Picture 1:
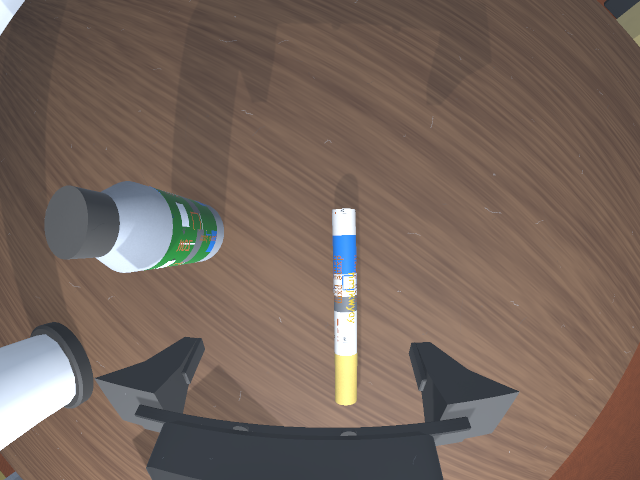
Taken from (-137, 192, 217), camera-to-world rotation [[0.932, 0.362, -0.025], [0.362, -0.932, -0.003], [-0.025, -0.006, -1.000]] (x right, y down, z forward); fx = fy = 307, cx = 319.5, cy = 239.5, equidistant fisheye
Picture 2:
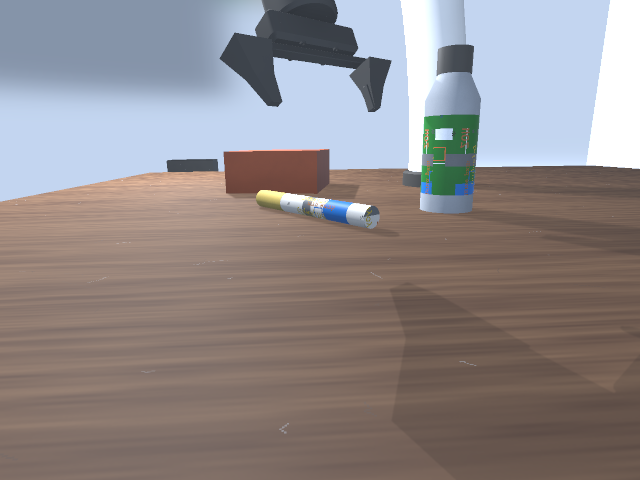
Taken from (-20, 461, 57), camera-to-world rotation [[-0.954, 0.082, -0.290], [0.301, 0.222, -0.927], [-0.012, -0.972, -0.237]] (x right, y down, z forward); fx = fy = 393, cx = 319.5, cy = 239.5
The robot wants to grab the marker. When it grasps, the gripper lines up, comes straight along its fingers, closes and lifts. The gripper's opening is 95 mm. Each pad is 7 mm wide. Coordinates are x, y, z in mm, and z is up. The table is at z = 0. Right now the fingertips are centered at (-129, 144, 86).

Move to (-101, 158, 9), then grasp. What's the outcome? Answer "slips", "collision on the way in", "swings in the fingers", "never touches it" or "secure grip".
secure grip

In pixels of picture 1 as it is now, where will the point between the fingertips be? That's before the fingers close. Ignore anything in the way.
(357, 306)

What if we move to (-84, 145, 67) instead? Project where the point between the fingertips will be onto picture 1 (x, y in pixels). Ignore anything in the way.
(387, 362)

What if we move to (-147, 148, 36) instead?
(285, 304)

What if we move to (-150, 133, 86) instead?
(253, 352)

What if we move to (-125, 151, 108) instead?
(316, 355)
